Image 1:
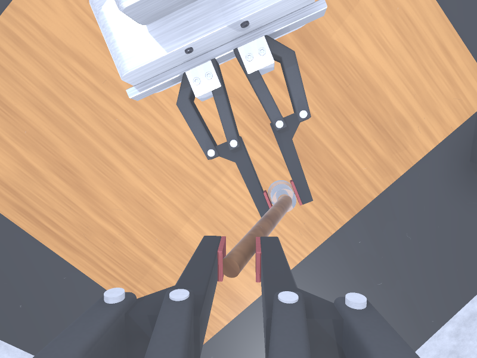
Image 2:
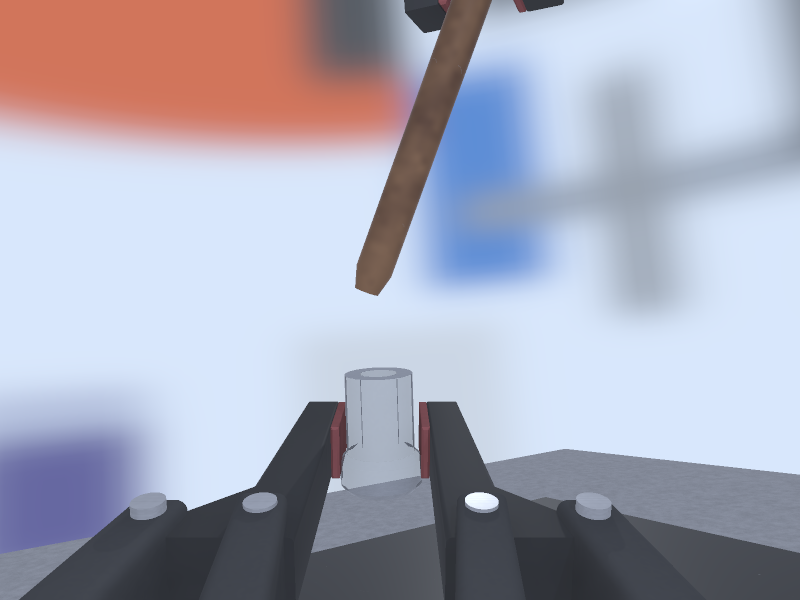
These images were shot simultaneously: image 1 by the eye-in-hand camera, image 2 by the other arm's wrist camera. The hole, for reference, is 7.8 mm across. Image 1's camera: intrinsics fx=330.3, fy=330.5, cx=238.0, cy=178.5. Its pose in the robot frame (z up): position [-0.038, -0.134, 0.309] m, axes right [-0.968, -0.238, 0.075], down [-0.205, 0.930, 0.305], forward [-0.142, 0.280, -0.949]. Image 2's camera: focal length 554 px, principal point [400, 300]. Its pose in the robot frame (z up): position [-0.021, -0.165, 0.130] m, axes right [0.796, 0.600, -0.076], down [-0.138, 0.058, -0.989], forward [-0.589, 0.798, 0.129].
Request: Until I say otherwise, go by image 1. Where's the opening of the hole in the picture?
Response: [284, 200]

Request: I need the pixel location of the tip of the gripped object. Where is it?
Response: [287, 199]

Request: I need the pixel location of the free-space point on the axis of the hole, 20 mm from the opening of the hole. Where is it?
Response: [287, 209]

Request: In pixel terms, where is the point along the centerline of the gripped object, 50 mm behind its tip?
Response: [254, 238]

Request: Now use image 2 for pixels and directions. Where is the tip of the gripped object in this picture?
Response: [366, 291]

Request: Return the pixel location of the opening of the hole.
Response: [378, 373]

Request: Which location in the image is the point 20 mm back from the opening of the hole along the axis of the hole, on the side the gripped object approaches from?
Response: [375, 277]

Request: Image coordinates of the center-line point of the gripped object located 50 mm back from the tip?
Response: [454, 47]

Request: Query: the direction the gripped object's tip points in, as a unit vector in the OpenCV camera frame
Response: [-0.34, 0.94, 0.09]

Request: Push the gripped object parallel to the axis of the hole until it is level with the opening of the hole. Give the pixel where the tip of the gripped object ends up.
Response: [369, 377]

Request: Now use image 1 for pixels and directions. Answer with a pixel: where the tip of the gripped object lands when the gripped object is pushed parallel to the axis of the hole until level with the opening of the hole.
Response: [284, 193]

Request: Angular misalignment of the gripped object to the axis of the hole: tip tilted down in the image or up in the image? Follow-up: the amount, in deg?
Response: Up, 6°

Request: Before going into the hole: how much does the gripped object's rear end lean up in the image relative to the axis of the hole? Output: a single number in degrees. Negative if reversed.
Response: -6

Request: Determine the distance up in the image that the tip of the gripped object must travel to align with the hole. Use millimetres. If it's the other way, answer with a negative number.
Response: -4

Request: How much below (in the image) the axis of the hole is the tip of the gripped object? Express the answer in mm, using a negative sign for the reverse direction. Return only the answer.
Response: -4

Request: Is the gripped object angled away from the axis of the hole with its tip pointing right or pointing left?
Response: Right

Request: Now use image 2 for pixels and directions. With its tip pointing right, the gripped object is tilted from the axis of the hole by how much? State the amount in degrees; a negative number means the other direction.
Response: -22

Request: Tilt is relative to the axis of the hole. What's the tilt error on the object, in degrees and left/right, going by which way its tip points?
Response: 22° left
